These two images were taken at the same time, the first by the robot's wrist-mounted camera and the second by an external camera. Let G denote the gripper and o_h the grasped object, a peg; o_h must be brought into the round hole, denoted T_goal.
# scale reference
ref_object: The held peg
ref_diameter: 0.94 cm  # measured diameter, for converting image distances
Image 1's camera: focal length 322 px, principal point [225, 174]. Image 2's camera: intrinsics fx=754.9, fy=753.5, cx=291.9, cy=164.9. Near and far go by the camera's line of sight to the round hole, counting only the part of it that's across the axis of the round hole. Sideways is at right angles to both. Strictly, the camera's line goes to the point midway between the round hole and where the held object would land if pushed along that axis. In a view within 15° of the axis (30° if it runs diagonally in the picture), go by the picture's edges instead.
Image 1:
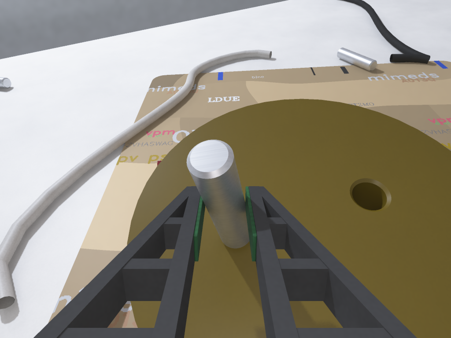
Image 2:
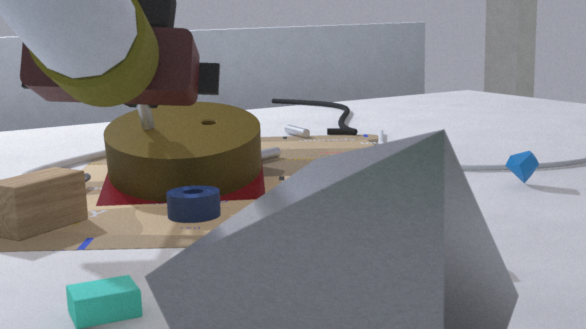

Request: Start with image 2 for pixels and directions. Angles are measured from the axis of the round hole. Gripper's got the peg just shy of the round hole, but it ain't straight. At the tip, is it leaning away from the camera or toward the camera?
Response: Away
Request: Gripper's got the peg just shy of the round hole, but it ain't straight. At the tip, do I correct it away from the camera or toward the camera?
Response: Toward
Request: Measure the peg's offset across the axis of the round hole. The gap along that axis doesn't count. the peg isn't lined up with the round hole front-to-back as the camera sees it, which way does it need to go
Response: back, away from the camera
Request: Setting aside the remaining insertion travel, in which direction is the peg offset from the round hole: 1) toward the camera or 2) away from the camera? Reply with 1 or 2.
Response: 1
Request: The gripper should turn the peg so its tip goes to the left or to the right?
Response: So the tip goes to the left.
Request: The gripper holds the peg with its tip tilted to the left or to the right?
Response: The tip is tilted to the right.
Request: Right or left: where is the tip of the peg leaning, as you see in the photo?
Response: right
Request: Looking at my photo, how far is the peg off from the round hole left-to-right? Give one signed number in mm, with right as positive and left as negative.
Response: -44.0 mm
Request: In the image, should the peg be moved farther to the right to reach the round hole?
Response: Yes
